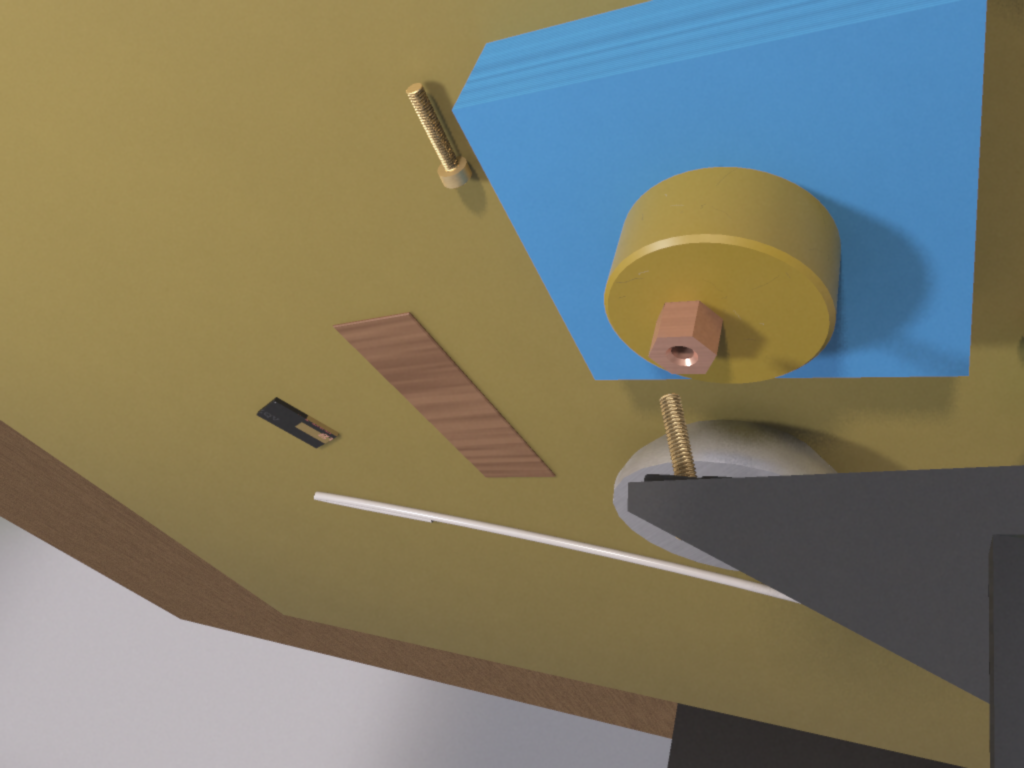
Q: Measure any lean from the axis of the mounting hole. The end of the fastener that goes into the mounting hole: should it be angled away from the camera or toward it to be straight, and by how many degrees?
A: Away from the camera, 8°
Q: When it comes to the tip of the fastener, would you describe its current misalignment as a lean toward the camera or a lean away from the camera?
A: Toward
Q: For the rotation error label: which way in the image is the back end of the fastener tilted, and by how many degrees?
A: Right, 21°
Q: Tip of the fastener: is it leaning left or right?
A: Left.
